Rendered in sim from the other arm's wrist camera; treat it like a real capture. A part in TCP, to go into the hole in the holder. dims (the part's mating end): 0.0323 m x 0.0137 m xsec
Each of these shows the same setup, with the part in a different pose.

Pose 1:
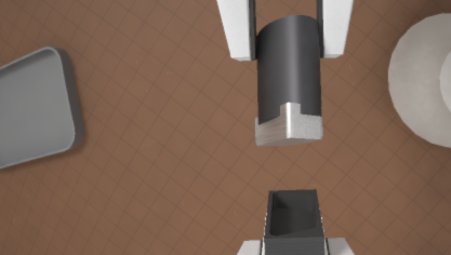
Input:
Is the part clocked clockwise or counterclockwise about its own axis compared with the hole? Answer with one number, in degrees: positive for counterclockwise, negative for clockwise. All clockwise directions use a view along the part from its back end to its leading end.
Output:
+22

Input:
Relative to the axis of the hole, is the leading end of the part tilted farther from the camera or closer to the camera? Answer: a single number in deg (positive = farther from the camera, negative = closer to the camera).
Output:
-21

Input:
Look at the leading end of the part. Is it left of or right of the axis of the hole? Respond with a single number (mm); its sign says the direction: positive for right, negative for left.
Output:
-1
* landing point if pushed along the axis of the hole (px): [291, 211]

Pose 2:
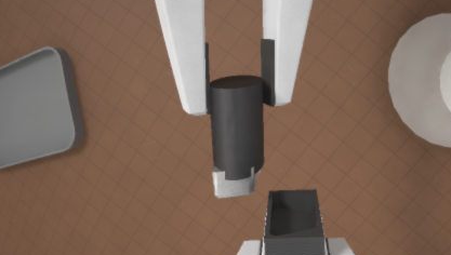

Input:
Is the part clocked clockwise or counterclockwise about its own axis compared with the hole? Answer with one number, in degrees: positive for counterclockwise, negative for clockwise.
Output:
-2

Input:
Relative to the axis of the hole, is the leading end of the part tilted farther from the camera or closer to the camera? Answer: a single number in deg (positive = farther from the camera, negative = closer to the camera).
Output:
+2

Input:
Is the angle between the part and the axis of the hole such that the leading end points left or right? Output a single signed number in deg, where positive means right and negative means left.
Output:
-2

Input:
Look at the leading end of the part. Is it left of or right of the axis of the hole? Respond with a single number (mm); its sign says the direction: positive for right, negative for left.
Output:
-19
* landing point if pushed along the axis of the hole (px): [241, 196]

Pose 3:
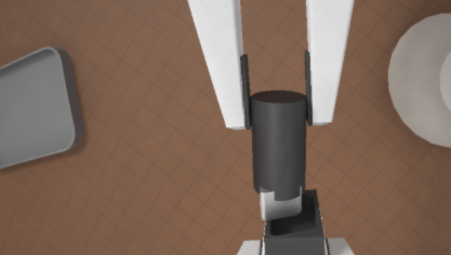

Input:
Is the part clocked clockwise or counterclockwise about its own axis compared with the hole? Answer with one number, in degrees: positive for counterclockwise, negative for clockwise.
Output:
+4

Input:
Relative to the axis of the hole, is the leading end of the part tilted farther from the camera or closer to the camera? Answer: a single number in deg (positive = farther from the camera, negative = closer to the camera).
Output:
-1

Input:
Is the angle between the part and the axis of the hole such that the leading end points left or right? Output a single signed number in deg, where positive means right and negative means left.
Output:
-2

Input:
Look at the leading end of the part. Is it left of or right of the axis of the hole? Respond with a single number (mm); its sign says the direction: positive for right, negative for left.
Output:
-5
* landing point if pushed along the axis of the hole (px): [279, 205]

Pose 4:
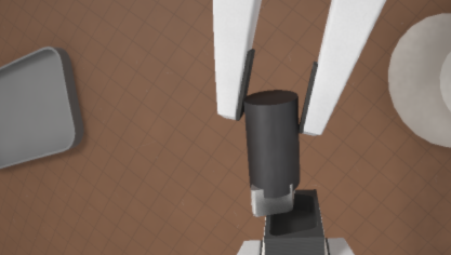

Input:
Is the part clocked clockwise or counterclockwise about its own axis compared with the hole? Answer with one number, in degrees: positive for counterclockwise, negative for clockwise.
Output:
-3

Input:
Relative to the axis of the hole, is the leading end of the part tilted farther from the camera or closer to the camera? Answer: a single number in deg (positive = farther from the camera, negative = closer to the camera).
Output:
0

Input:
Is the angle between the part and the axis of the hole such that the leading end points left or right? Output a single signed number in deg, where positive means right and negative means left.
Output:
0

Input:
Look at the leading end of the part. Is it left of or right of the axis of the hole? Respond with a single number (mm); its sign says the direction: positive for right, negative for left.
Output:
-6
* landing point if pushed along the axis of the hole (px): [276, 199]
